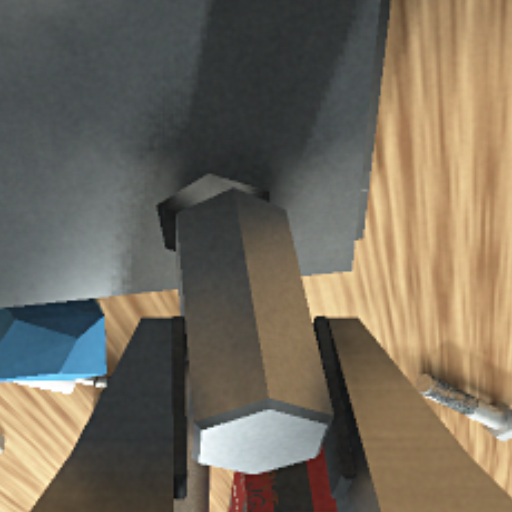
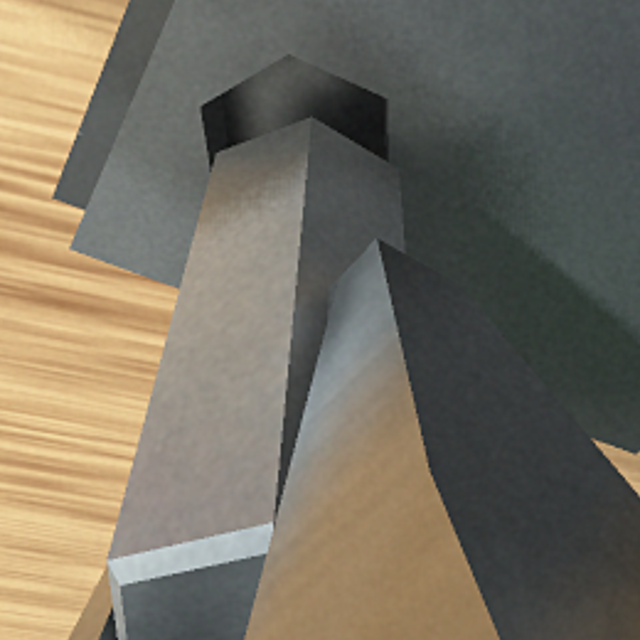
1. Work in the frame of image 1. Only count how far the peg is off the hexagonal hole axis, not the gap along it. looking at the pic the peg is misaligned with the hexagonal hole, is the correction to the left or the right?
to the left
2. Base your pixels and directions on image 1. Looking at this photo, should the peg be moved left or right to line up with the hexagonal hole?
It should be moved left.
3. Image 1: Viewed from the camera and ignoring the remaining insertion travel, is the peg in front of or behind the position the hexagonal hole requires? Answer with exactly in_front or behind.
in_front
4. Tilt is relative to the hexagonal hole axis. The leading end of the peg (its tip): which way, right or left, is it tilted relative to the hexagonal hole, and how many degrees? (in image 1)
Left, 2°
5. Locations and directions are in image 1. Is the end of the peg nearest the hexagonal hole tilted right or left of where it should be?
left
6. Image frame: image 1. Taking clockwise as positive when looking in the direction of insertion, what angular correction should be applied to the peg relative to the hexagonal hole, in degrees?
-8°
